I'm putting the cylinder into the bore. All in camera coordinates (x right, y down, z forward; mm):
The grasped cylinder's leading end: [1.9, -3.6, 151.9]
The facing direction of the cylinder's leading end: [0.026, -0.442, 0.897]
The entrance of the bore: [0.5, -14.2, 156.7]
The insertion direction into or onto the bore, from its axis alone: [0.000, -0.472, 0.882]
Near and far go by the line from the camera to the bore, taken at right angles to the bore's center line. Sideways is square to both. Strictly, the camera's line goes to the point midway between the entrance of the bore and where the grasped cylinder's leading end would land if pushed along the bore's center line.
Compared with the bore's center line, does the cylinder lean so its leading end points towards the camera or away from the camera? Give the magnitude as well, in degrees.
Away, 2 degrees
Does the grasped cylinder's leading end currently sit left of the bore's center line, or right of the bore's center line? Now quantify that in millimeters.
Right, 1.2 mm
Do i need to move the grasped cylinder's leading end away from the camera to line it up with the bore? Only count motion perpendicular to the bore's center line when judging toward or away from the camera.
No
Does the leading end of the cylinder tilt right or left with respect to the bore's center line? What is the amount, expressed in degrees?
Right, 1 degree
